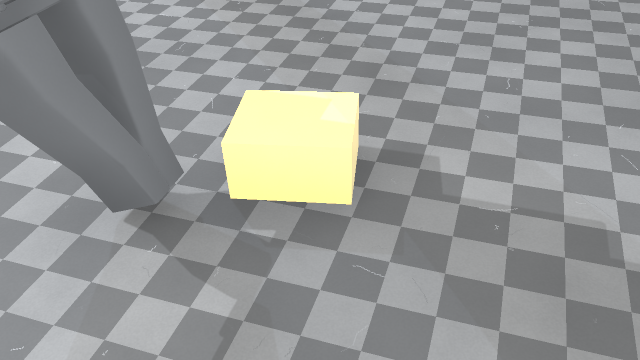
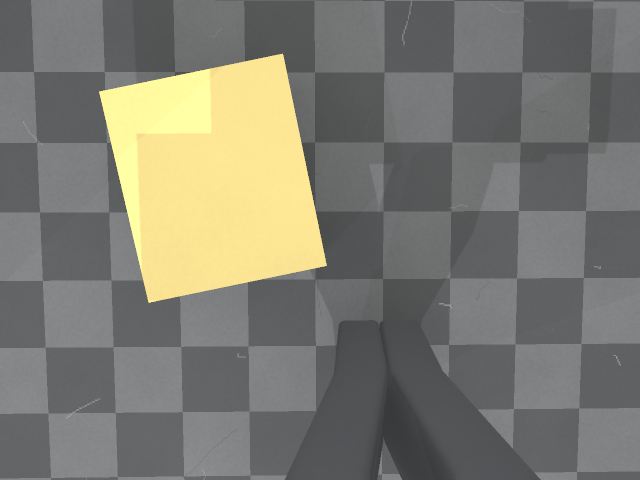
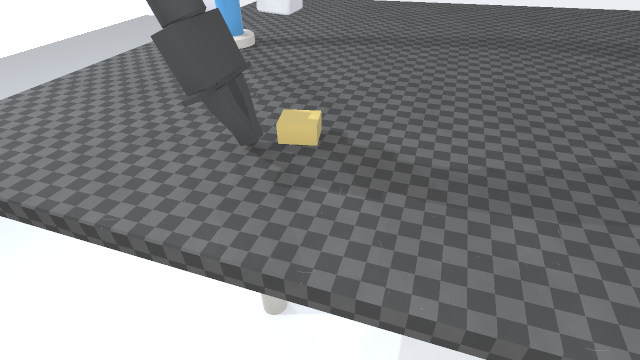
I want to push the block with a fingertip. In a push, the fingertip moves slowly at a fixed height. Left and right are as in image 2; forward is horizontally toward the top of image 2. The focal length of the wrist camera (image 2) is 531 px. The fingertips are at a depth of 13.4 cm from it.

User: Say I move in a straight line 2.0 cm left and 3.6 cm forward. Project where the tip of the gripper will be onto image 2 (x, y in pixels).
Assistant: (297, 213)

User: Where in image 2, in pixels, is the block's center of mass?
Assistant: (224, 182)

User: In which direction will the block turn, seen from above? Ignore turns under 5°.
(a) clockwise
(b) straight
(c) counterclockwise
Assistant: c

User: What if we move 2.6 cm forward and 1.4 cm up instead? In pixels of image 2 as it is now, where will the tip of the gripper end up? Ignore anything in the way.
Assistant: (386, 260)
